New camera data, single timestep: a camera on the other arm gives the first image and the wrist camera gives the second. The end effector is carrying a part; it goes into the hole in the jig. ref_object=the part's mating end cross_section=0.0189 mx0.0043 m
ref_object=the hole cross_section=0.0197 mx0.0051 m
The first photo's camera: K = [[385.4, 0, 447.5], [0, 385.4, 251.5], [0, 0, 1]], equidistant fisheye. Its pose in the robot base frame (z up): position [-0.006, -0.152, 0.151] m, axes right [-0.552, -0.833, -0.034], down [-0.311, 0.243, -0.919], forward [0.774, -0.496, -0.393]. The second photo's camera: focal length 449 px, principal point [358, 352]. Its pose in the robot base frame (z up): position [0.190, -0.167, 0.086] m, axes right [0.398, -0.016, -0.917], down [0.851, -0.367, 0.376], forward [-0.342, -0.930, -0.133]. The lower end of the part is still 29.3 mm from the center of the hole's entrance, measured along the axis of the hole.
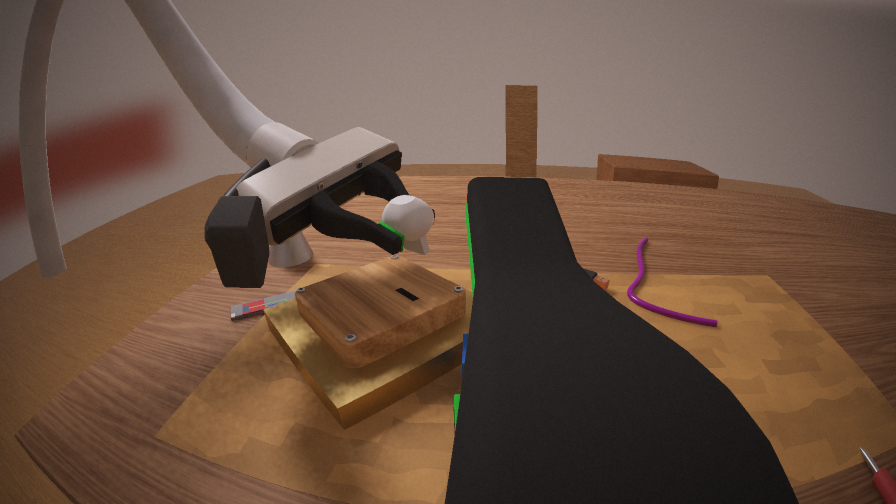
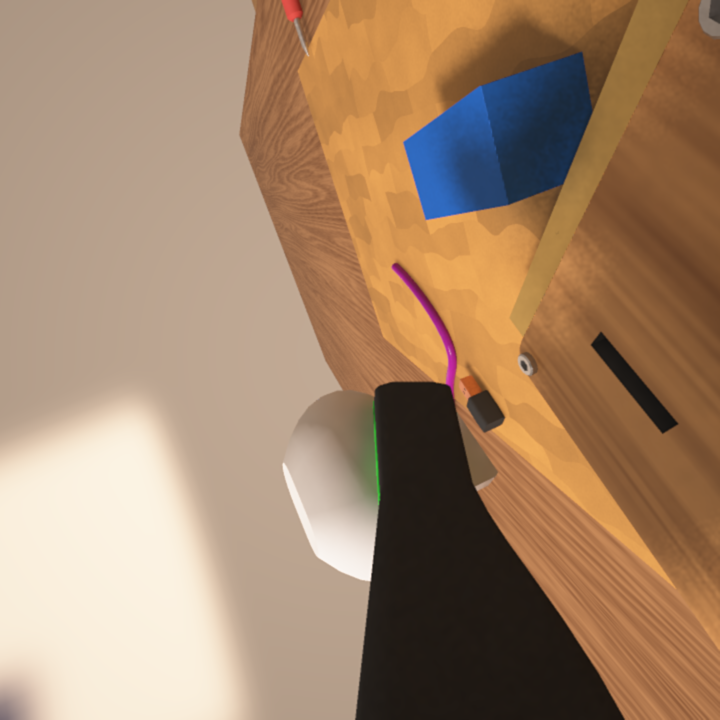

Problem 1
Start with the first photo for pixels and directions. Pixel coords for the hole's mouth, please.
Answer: [406, 294]
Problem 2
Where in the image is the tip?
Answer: [417, 250]
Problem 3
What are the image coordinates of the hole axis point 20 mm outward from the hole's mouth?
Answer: [404, 265]
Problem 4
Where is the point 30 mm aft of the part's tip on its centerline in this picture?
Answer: [403, 205]
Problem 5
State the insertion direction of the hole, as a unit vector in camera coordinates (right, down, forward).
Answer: [0.03, 0.92, 0.39]
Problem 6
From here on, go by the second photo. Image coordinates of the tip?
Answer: [466, 434]
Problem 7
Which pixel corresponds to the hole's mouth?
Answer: [630, 381]
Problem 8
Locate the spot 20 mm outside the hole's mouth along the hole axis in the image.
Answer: [533, 425]
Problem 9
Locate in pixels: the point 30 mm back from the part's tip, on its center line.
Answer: [318, 500]
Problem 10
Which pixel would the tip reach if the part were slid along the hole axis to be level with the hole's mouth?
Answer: [597, 375]
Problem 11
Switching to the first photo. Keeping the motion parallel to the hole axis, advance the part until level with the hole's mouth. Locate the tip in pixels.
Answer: [420, 293]
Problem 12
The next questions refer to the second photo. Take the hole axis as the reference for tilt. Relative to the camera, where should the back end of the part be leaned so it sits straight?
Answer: Away from the camera
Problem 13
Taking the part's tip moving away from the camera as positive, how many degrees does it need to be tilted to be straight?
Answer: -12°
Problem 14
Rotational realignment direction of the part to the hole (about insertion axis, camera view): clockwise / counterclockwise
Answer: clockwise
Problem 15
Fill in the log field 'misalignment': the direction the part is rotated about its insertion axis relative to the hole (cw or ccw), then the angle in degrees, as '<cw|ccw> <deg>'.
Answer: ccw 4
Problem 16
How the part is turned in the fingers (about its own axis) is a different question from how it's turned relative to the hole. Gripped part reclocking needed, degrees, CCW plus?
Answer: +9°
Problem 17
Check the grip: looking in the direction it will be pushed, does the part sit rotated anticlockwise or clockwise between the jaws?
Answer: It sits rotated clockwise between the jaws.
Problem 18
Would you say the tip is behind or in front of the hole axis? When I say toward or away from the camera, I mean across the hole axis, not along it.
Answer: Behind
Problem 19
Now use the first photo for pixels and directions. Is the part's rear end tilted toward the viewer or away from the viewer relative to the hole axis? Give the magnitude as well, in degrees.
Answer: Toward, 5°
